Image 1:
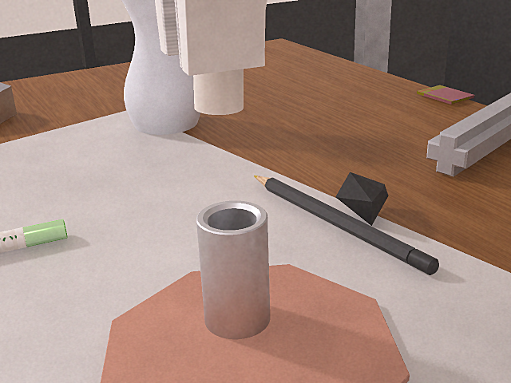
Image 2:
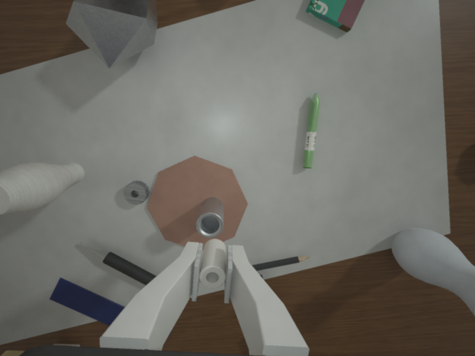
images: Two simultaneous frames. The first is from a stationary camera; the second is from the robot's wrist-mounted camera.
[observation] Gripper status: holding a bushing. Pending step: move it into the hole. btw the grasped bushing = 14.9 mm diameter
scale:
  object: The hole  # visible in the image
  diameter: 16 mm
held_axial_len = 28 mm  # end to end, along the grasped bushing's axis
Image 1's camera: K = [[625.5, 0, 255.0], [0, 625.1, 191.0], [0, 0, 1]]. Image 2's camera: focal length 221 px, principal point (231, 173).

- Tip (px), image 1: (218, 107)
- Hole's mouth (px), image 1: (231, 216)
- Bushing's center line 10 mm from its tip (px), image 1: (218, 75)
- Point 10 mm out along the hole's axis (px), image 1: (230, 187)
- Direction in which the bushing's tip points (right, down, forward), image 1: [-0.01, 0.91, 0.42]
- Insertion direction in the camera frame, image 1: [0.03, 0.90, 0.44]
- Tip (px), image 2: (214, 248)
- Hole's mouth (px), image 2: (209, 225)
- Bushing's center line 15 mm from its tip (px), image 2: (213, 262)
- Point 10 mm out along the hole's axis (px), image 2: (208, 231)
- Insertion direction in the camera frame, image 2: [-0.02, -0.22, 0.98]
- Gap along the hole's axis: 34.7 mm
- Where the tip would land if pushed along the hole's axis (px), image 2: (216, 225)
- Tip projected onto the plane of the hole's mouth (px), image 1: (224, 208)

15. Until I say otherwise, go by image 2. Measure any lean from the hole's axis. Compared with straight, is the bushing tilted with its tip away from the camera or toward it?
It's tilted with its tip toward the camera.
